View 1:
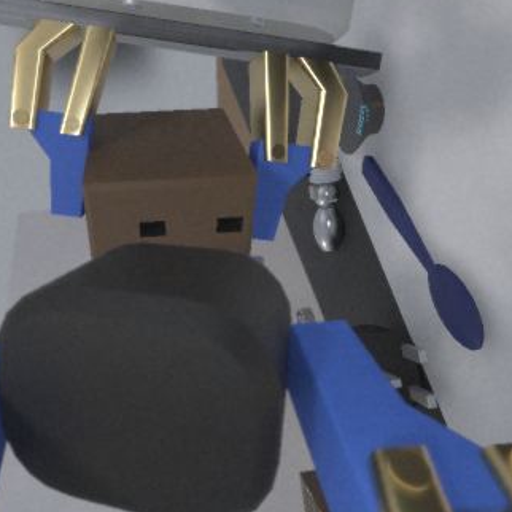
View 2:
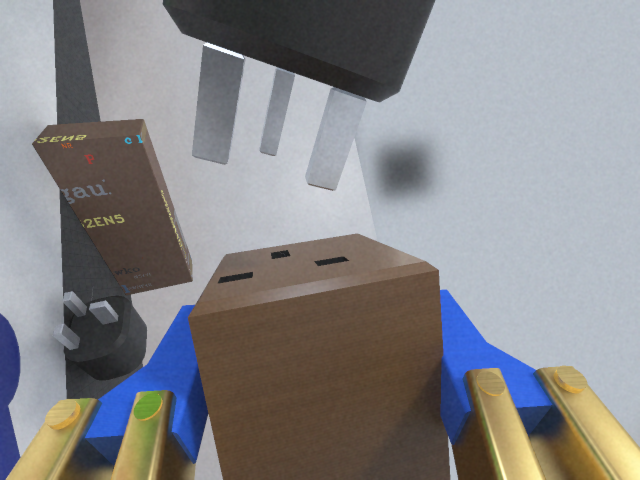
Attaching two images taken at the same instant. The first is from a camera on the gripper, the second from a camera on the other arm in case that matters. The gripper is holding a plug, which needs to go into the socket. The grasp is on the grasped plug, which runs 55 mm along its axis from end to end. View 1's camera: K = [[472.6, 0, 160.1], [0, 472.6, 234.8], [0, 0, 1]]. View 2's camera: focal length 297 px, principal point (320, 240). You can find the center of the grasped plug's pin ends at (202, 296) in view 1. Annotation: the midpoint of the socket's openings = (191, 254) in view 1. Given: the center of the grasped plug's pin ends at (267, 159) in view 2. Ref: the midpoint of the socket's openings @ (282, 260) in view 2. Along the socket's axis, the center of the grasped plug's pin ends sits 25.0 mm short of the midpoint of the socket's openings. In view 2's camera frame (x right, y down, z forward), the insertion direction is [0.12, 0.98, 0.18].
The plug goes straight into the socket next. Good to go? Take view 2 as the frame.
No. Swing the plug's tail end 21° left and 23° away from the camera, pivoting on its tip. Move the plug 5.1 mm away from the camera. Then guide it straight in.
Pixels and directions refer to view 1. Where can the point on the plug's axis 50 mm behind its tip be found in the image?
(130, 400)
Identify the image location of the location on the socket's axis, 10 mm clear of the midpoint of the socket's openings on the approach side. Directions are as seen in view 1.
(195, 275)
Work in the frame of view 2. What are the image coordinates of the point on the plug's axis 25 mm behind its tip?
(296, 32)
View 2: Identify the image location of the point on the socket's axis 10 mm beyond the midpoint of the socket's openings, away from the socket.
(276, 222)
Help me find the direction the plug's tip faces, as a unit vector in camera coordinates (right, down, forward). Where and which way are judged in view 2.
[-0.30, 0.84, 0.46]
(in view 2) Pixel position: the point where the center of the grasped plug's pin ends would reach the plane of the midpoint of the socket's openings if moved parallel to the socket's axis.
(283, 264)
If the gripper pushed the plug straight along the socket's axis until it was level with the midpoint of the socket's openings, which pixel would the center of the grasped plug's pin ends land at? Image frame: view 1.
(191, 239)
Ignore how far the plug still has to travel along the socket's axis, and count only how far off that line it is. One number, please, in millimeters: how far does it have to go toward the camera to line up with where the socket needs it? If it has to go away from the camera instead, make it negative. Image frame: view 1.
-5.1 mm
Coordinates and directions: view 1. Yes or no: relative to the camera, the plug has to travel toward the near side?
No
